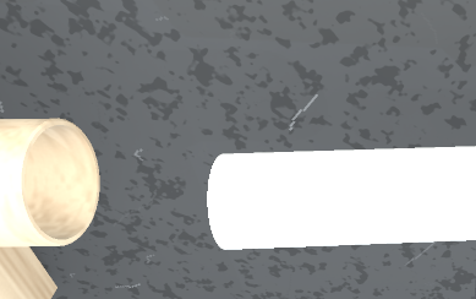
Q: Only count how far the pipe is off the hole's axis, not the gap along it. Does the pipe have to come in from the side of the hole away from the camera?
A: Yes
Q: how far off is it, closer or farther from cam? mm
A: farther, 8.1 mm
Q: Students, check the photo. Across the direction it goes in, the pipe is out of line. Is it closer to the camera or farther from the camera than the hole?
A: Farther
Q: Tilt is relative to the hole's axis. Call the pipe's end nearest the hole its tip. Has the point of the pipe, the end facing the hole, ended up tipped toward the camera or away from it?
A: Toward the camera
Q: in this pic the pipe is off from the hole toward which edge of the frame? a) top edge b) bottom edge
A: b
